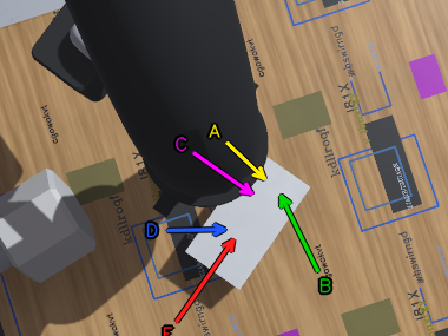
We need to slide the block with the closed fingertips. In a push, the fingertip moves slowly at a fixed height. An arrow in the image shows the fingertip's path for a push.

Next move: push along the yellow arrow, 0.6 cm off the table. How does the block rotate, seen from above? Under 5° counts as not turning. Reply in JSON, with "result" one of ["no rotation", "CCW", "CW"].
{"result": "CW"}
